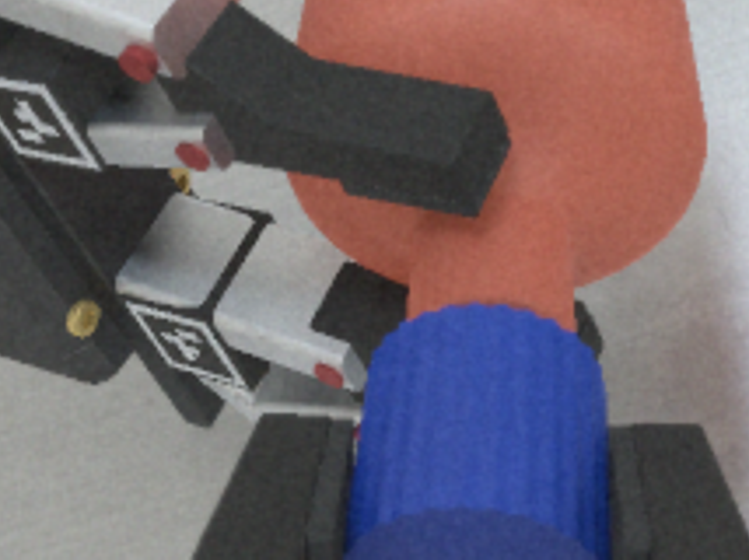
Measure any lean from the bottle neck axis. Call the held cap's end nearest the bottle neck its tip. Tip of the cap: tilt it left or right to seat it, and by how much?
Left by 2°
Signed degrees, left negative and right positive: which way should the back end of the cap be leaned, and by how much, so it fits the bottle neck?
+2°
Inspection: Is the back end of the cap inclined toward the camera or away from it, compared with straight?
The back end is inclined 2° toward the camera.
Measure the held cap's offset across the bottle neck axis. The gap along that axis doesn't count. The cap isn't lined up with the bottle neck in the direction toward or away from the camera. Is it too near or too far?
Too near
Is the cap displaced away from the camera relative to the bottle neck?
No
